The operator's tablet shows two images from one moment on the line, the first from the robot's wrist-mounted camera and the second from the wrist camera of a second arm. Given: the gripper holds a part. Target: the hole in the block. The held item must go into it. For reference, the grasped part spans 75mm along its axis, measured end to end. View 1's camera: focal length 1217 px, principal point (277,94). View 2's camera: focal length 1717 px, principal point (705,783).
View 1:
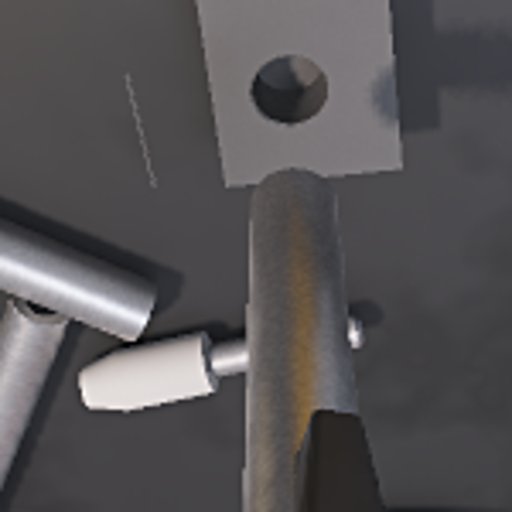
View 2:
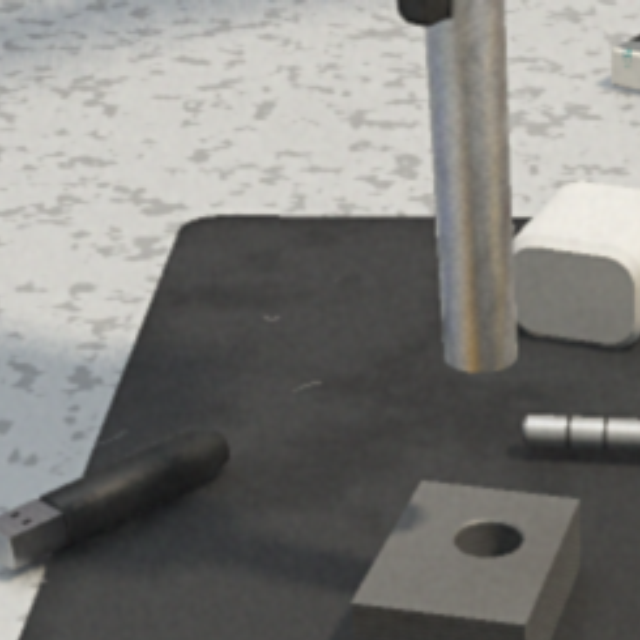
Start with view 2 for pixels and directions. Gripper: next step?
It's lined up and straight, so push it straight in.
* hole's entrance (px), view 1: (290,91)
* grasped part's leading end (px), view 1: (293,205)
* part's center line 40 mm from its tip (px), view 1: (301,403)
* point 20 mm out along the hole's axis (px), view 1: (292,152)
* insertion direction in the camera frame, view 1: [-0.01, -0.45, 0.89]
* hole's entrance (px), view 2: (488,537)
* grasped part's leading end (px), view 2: (480,356)
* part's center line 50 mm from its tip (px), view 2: (465,38)
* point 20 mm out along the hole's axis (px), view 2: (483,436)
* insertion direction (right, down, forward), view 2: [-0.04, 0.77, 0.64]
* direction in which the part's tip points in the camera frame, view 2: [-0.04, 0.77, 0.64]
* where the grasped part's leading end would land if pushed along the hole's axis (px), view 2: (489,538)
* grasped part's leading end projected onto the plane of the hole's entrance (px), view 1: (289,91)
